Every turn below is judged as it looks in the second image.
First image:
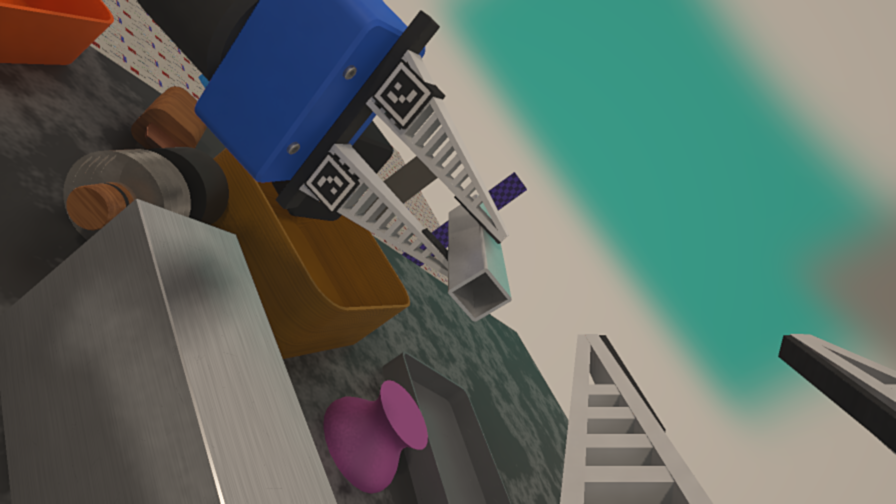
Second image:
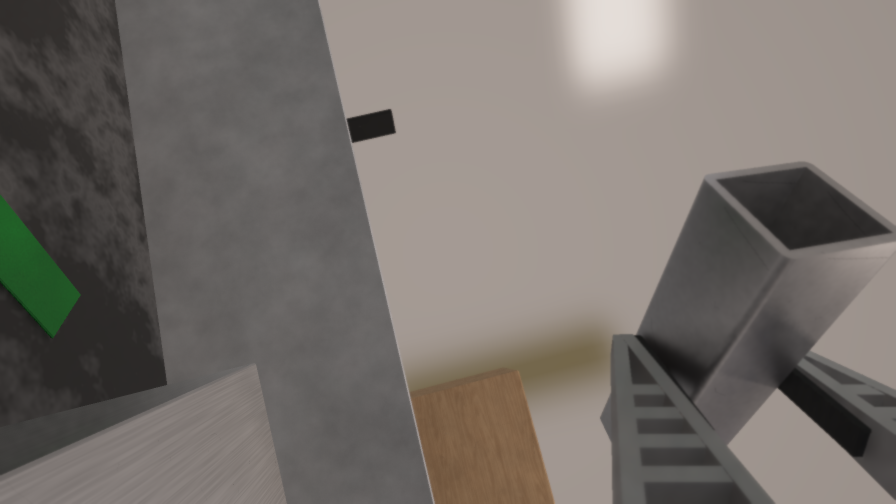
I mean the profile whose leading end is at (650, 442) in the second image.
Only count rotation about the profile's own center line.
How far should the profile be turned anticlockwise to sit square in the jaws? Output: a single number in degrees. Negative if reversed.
-12
